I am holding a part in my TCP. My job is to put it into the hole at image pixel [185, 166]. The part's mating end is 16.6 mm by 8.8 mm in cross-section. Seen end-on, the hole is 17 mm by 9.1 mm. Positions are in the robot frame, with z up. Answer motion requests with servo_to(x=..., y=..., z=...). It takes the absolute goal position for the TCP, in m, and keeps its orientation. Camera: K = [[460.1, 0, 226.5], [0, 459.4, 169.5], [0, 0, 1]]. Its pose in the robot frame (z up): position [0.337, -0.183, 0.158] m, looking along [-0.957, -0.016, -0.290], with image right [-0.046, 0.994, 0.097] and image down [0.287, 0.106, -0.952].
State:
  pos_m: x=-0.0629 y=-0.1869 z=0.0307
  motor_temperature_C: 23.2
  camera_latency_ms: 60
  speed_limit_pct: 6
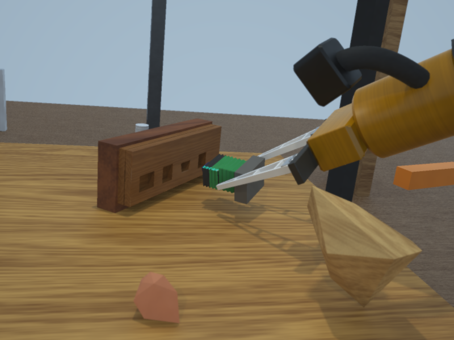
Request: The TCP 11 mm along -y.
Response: servo_to(x=-0.0629, y=-0.1979, z=0.0307)
